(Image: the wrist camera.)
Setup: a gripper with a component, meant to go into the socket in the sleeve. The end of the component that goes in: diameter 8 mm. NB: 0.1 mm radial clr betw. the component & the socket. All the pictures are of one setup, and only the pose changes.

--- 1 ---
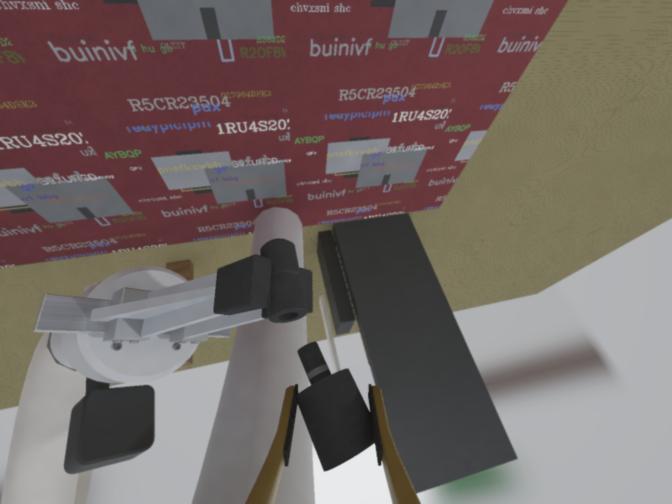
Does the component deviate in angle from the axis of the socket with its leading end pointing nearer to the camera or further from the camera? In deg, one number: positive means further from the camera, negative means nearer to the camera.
1
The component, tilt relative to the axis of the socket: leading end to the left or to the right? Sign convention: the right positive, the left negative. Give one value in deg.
-13
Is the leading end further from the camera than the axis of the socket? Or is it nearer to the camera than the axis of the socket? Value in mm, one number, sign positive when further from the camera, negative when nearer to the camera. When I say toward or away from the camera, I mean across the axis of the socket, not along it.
0
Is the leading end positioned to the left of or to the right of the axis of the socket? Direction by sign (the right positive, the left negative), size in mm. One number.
5
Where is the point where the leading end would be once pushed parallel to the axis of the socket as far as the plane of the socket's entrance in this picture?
(301, 314)

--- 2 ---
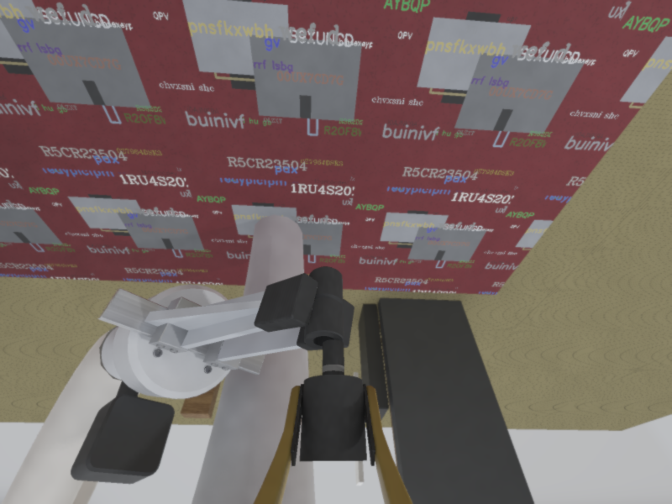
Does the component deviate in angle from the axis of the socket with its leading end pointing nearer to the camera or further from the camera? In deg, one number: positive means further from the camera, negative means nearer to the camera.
-8
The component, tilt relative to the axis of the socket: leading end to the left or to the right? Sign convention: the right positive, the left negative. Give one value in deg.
0
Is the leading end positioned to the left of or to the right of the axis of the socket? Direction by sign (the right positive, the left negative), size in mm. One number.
4
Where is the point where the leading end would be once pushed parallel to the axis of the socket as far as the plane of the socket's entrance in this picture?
(333, 341)

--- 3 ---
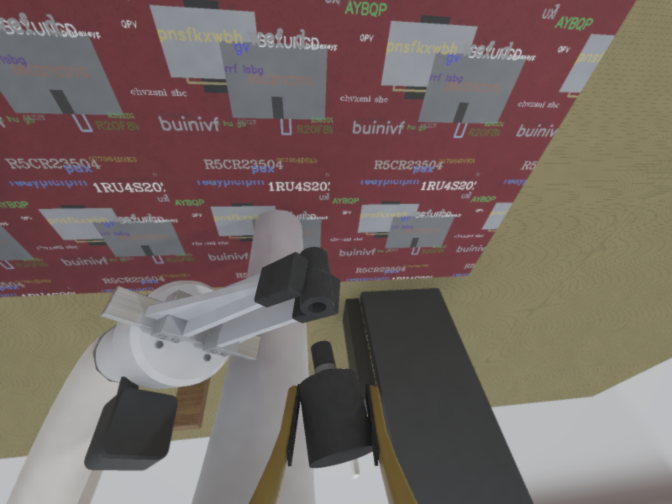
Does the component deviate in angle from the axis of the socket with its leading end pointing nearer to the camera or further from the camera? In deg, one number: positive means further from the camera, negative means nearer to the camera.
0
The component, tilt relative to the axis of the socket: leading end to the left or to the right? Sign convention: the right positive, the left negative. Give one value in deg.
-7
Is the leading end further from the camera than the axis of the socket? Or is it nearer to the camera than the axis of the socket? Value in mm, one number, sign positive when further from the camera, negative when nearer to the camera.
-5
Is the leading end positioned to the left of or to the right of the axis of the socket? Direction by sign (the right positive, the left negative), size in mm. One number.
0
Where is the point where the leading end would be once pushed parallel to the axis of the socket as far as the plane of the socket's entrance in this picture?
(317, 301)

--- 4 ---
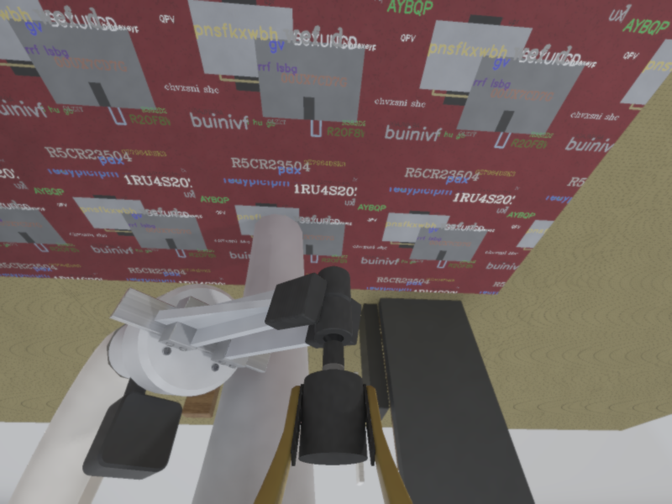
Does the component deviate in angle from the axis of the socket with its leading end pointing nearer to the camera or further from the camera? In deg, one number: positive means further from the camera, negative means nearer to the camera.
0
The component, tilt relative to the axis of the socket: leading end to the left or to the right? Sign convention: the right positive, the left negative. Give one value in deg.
0
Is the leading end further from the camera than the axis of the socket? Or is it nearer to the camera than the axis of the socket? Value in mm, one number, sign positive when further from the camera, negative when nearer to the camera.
0
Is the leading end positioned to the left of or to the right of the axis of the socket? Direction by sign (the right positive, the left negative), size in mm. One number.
0
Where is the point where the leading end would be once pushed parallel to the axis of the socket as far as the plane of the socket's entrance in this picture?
(333, 338)
